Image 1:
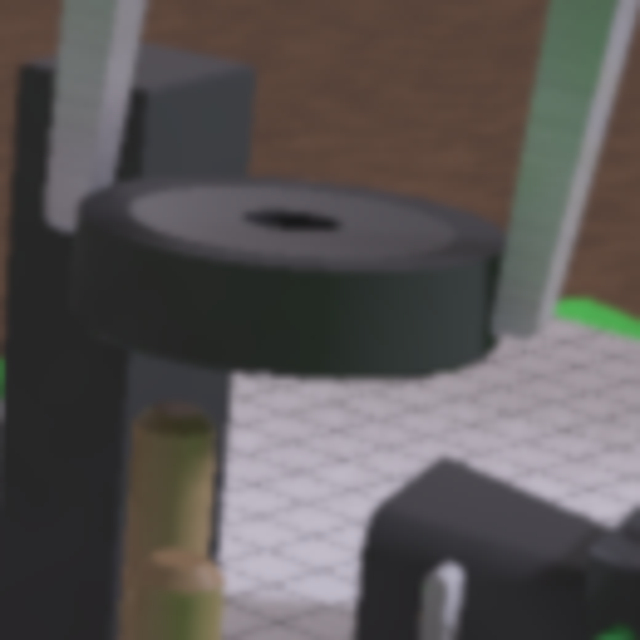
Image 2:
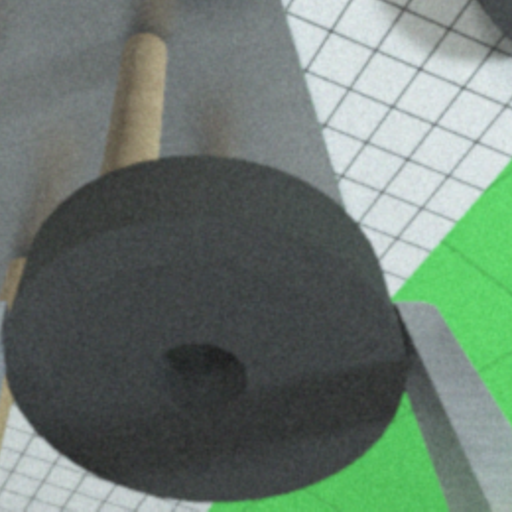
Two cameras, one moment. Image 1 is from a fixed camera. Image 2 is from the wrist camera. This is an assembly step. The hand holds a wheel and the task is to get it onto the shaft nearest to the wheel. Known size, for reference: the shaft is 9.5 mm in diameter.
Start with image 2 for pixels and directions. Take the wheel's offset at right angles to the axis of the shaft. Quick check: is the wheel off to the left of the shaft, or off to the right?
It's off to the right.

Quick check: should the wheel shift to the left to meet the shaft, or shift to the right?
It should shift to the left.

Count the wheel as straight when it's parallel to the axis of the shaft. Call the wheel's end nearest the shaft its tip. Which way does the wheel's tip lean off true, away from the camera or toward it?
Away

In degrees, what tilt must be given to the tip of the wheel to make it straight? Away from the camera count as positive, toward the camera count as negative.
-2°

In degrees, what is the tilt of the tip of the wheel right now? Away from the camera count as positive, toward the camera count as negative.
+2°
